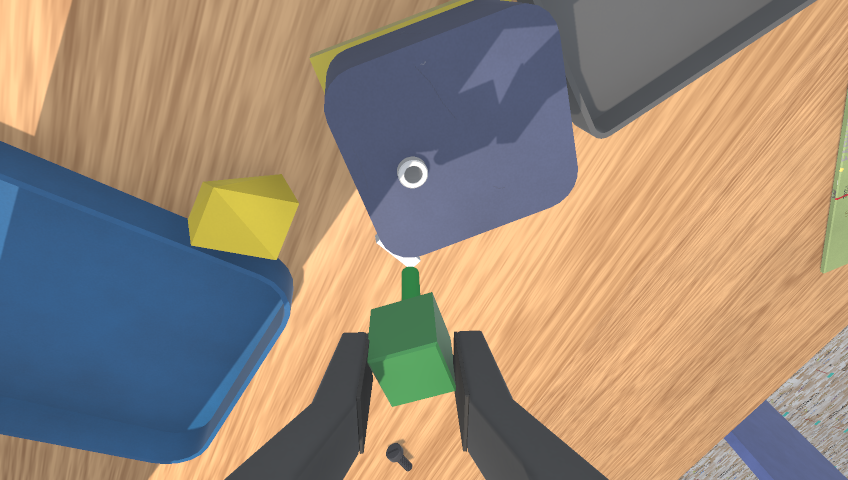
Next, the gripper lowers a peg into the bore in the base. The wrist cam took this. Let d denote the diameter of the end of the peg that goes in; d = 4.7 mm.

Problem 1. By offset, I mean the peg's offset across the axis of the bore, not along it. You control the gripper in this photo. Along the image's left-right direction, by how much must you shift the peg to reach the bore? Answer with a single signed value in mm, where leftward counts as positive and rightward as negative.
-10 mm
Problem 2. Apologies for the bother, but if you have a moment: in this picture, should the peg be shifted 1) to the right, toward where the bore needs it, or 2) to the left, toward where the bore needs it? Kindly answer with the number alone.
1
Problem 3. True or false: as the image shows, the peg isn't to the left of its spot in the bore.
False
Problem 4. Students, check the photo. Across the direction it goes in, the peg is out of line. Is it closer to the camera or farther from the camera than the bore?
Farther
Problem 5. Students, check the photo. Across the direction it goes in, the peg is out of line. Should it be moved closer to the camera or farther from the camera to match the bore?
Closer
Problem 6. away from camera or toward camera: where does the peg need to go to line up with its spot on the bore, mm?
toward camera, 10 mm
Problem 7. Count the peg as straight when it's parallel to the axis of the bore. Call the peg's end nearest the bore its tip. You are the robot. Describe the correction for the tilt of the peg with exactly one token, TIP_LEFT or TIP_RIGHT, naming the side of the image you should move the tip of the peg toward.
TIP_LEFT
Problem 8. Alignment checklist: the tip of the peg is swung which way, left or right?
right
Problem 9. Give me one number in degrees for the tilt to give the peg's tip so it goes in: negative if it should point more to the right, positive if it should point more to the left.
+7°
